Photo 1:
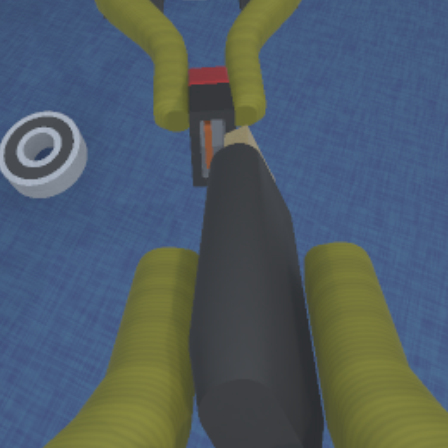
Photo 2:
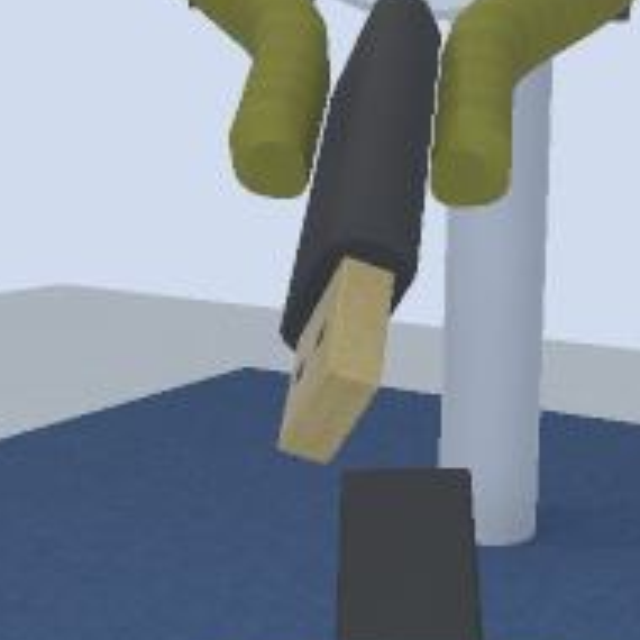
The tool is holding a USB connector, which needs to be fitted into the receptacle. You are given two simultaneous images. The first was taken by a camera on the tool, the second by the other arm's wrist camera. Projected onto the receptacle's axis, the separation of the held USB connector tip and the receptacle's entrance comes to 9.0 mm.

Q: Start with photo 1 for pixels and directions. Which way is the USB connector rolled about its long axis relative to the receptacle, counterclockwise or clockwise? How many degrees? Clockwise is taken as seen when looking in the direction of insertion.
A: 23.5° counterclockwise
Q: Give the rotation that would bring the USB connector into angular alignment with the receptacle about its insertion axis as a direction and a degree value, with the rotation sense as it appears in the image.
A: clockwise 23.5 deg
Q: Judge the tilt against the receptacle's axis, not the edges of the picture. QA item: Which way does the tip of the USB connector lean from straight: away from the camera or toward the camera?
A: The tip leans 5.1° away from the camera.
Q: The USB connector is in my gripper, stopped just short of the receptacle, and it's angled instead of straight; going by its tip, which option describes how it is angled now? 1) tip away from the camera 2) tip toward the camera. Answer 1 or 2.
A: 1
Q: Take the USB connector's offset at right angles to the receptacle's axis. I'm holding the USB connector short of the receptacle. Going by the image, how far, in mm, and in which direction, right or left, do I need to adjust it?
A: 6 mm, left
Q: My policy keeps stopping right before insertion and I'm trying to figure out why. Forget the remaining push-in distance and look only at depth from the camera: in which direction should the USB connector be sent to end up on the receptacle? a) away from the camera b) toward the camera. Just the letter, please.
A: a
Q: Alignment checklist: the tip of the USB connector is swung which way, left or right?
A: right
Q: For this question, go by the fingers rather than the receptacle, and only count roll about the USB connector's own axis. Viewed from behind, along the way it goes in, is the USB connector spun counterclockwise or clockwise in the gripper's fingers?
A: counterclockwise
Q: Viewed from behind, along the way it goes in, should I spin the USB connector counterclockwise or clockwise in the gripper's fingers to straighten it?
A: clockwise
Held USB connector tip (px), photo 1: (250, 157)
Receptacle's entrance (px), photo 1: (213, 149)
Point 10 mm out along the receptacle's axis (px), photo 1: (216, 177)
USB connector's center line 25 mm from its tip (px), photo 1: (252, 243)
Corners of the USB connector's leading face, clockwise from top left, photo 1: (223, 134), (247, 123), (275, 180), (252, 190)
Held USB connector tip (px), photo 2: (326, 419)
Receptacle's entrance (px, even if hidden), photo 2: (407, 539)
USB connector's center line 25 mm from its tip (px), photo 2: (361, 205)
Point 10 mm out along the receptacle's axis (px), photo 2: (405, 433)
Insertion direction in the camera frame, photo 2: [0.01, 0.63, -0.78]
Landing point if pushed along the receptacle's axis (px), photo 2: (320, 516)
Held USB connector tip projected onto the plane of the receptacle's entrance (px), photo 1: (244, 133)
